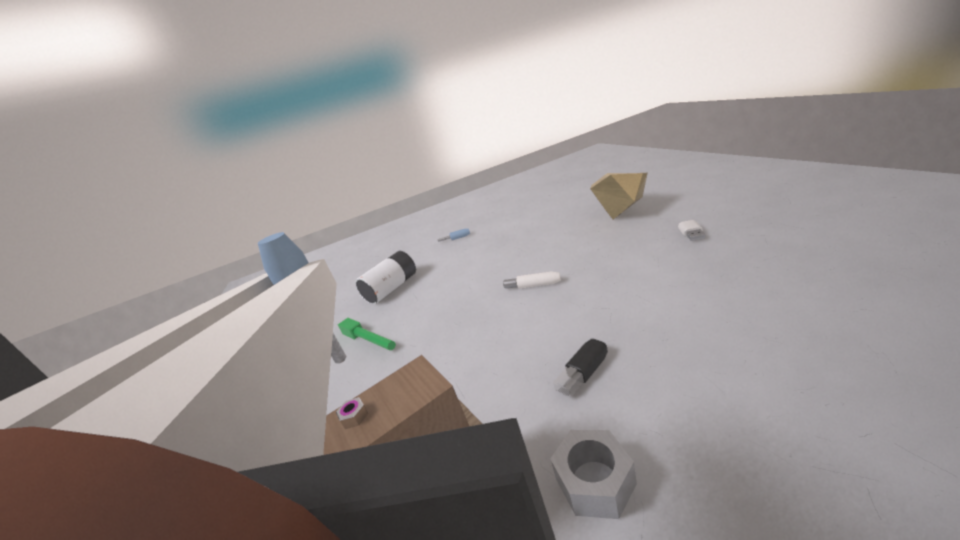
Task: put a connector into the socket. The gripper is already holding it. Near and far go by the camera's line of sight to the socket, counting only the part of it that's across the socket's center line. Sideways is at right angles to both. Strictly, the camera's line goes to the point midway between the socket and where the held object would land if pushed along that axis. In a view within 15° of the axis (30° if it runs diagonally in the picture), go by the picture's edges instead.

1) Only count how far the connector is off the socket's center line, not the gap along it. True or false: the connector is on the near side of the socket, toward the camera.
True
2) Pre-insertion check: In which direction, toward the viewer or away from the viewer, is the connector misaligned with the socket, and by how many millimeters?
Toward the viewer, 10.8 mm
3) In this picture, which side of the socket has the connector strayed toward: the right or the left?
It has strayed toward the right.
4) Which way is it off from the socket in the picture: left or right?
Right
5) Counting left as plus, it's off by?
-5.5 mm
